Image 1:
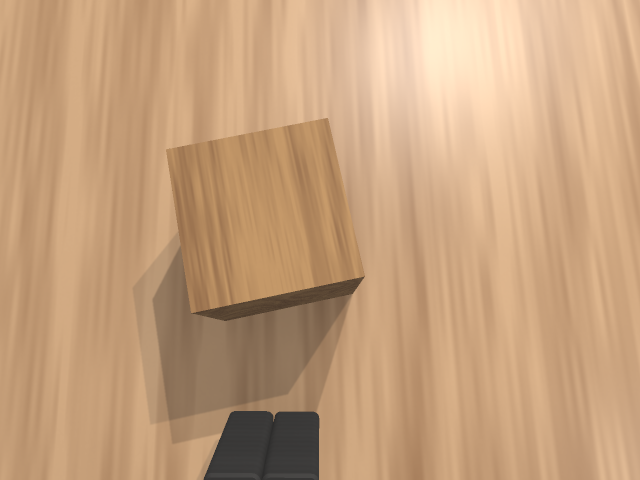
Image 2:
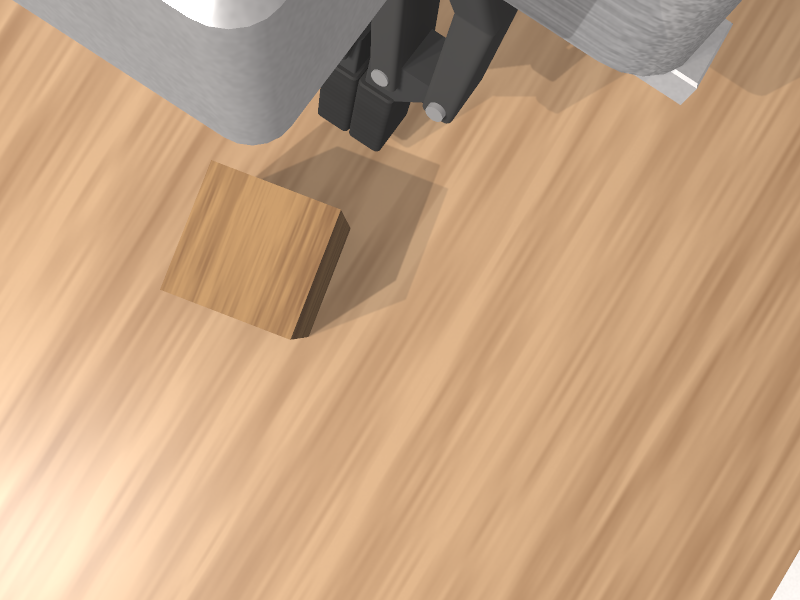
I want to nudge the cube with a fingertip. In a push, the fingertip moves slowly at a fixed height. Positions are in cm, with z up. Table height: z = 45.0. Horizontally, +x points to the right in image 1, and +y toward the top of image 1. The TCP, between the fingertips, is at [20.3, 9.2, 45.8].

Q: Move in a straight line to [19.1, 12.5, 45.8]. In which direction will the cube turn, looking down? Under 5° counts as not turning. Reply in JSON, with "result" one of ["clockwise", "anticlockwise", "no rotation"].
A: {"result": "clockwise"}
